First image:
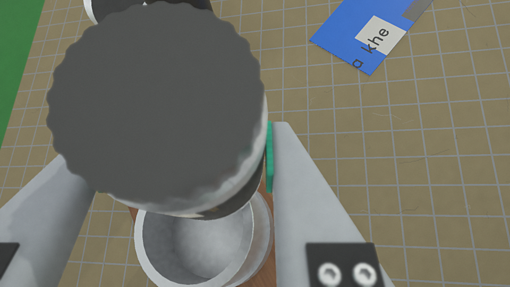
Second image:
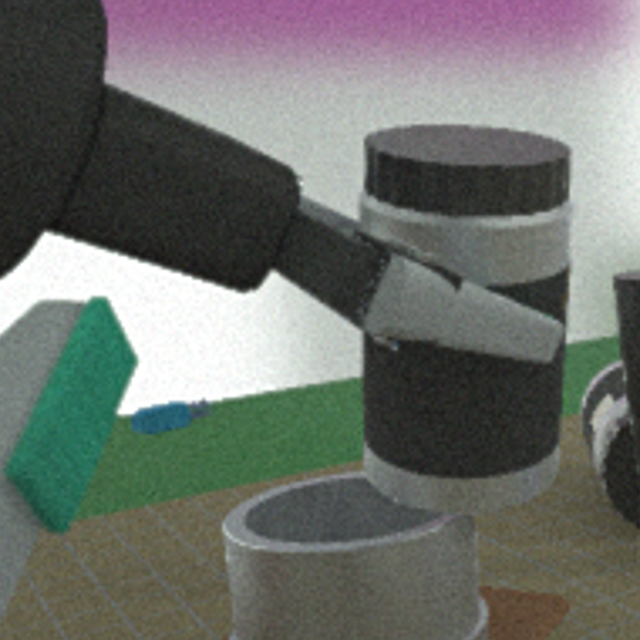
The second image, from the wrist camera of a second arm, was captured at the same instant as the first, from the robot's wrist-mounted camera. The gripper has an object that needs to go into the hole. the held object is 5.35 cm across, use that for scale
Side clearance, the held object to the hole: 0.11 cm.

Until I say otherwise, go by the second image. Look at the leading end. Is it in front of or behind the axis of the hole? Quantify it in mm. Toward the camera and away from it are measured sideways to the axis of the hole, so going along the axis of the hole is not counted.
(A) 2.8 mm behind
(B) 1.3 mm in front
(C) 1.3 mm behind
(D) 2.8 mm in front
A
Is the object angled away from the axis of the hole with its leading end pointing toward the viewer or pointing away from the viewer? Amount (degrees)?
12° away
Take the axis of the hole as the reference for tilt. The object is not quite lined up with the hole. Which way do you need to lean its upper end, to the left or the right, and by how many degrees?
To the left, 3°
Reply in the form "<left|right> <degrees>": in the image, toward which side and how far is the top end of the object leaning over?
right 3
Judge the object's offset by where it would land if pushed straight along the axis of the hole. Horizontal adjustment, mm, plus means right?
-30.7 mm
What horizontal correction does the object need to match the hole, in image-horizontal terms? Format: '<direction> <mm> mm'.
left 30.7 mm
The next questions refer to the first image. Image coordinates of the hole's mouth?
(191, 225)
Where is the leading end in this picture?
(210, 167)
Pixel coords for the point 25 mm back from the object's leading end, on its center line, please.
(202, 156)
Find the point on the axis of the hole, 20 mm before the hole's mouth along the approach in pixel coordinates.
(173, 223)
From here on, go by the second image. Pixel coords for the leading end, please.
(462, 469)
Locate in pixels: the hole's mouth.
(351, 506)
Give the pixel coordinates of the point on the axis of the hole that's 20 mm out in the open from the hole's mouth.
(345, 435)
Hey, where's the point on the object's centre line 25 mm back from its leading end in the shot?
(464, 388)
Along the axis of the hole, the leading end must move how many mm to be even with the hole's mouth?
6.8 mm
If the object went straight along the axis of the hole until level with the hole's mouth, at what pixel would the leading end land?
(464, 492)
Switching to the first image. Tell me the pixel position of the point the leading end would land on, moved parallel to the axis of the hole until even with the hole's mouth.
(215, 170)
